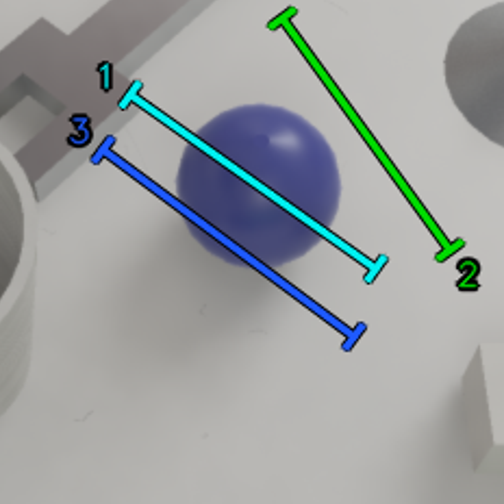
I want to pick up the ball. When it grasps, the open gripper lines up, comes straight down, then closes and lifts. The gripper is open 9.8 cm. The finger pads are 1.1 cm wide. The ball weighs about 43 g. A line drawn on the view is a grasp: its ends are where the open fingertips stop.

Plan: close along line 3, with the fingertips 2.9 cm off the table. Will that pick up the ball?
No.
